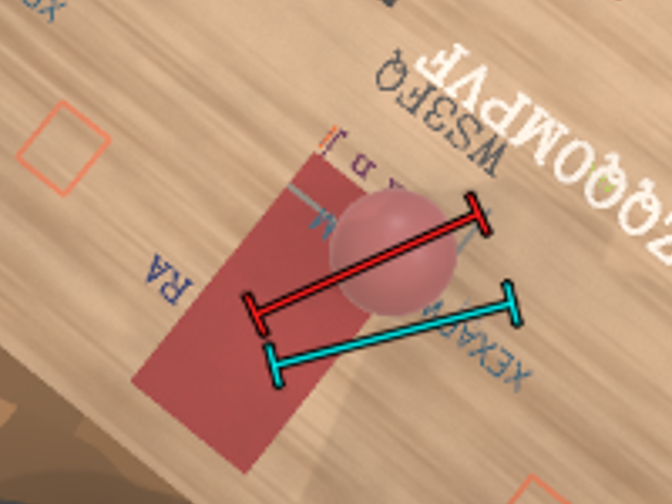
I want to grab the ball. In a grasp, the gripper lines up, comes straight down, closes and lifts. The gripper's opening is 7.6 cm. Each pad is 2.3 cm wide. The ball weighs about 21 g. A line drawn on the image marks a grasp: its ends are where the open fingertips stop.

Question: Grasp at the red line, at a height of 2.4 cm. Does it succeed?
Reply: Yes.
